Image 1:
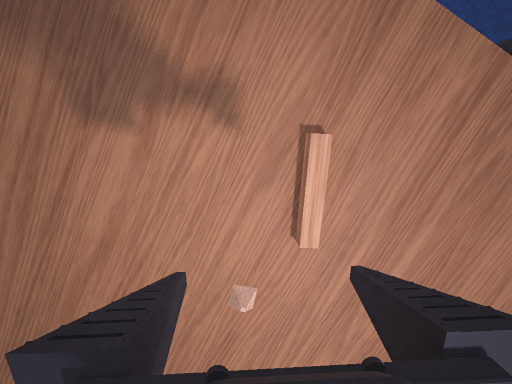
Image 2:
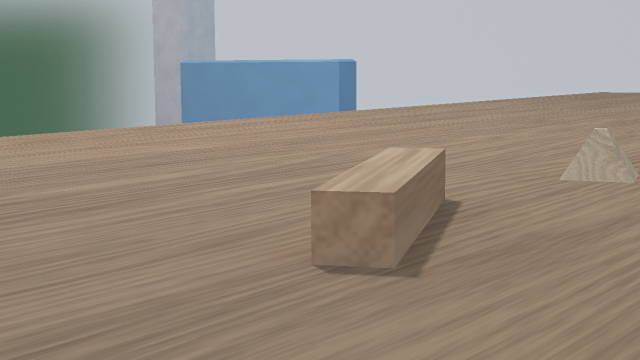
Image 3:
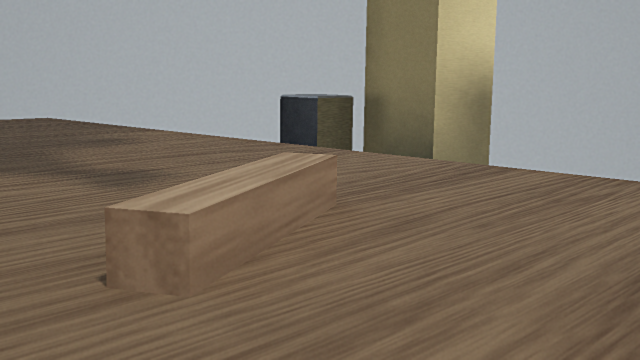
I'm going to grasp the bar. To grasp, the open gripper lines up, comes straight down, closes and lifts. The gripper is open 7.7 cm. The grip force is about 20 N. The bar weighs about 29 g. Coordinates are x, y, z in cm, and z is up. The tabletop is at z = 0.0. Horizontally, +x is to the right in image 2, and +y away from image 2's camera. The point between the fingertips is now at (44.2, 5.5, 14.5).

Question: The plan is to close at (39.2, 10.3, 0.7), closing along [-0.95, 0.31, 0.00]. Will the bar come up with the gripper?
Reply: Yes
